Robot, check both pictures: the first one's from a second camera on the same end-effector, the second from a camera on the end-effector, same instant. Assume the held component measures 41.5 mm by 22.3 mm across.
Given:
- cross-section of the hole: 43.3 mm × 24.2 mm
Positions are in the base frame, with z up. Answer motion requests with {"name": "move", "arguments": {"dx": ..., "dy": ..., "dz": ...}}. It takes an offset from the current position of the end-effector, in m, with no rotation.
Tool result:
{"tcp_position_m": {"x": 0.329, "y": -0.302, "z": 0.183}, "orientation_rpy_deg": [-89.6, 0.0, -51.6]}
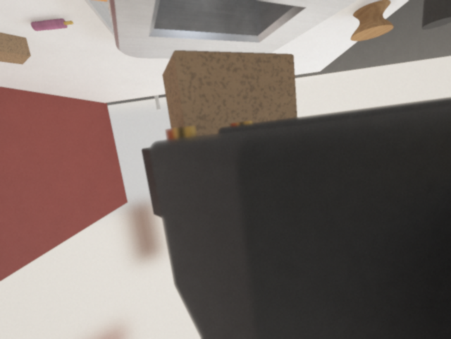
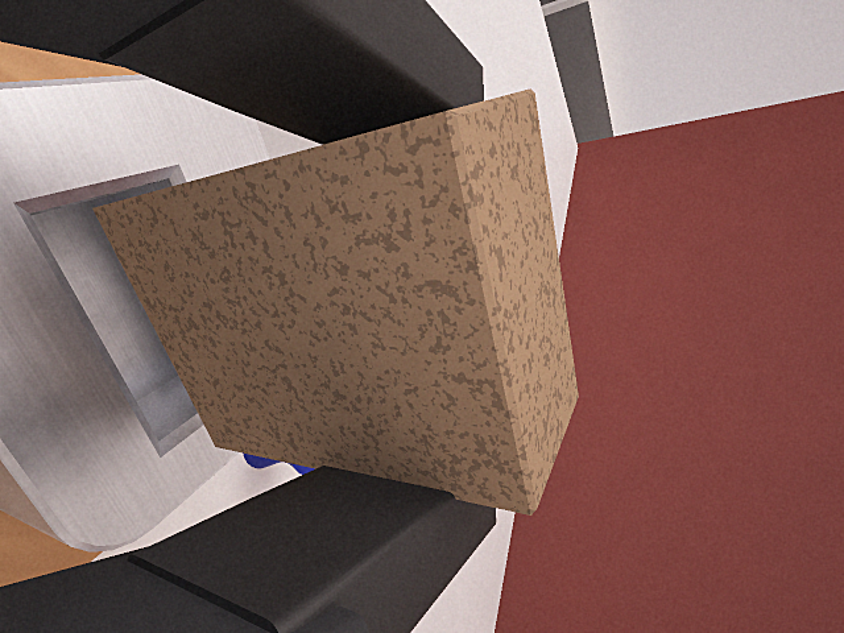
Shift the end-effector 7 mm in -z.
{"name": "move", "arguments": {"dx": 0.000, "dy": 0.000, "dz": -0.007}}
